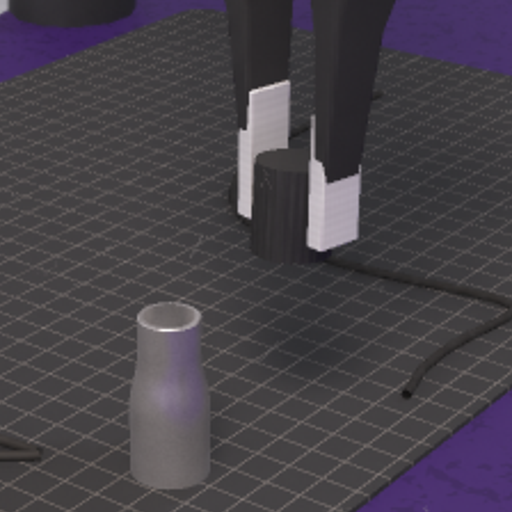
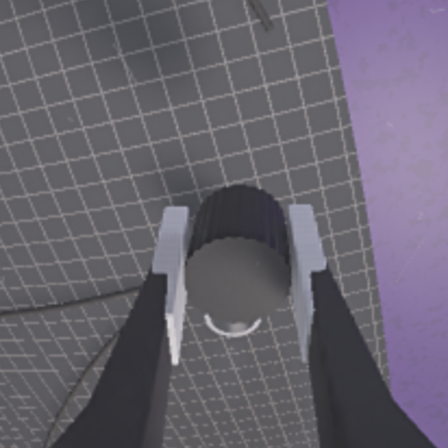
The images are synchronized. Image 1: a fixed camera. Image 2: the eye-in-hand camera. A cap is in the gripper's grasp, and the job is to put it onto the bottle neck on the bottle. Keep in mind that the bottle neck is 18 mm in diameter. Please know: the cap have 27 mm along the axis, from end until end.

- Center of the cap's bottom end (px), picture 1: (290, 250)
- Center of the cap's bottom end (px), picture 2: (240, 224)

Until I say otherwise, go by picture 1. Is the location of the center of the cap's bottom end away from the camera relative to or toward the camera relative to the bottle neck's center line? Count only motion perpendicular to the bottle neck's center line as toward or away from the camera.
Away
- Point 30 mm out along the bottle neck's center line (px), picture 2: (232, 389)
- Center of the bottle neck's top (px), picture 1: (169, 315)
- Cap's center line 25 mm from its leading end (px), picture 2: (237, 277)
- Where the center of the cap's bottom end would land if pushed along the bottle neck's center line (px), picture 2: (240, 207)
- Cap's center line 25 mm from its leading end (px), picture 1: (296, 167)
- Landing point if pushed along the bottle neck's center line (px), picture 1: (289, 277)

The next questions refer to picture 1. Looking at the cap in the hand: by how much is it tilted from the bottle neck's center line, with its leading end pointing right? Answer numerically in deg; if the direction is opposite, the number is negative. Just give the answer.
-2

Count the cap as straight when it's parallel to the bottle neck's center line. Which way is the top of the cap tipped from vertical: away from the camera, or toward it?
away

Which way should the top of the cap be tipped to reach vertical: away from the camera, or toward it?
toward

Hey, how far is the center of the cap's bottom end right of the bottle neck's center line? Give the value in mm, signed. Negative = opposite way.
+34

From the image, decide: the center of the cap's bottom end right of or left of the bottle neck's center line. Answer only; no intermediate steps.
Right
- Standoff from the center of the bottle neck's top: 9 mm
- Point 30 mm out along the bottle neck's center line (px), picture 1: (168, 216)
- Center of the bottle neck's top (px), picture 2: (233, 317)
